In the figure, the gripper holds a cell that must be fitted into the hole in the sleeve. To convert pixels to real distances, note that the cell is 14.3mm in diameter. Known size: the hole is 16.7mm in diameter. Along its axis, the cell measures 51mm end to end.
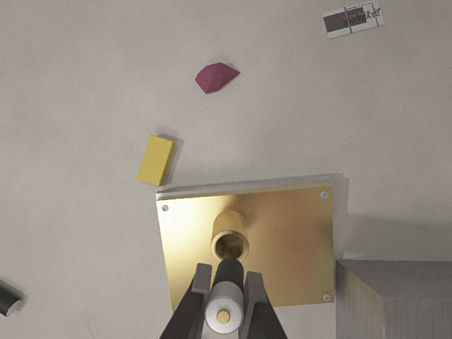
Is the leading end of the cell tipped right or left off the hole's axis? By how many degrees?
Right, 3.0°

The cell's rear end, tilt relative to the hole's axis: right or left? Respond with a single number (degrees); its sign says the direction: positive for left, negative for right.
3.0

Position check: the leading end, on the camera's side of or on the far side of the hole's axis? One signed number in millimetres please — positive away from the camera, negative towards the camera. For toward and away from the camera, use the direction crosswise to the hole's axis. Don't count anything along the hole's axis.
3.2

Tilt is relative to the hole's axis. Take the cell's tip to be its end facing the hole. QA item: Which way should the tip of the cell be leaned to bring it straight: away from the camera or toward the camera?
The tip should be leaned 12.7° toward the camera.

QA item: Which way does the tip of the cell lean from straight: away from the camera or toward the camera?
The tip leans 12.7° away from the camera.

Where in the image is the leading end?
[230, 270]

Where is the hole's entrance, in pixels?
[229, 248]

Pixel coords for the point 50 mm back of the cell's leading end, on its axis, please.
[223, 315]

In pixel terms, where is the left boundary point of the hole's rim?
[215, 248]

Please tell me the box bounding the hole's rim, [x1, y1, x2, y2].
[215, 235, 243, 261]

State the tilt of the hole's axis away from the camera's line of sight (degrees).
26.8°

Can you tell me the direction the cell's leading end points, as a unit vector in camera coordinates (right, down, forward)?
[0.07, 0.01, 1.00]

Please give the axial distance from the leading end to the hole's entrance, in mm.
19.4 mm

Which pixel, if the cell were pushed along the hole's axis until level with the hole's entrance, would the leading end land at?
[230, 253]
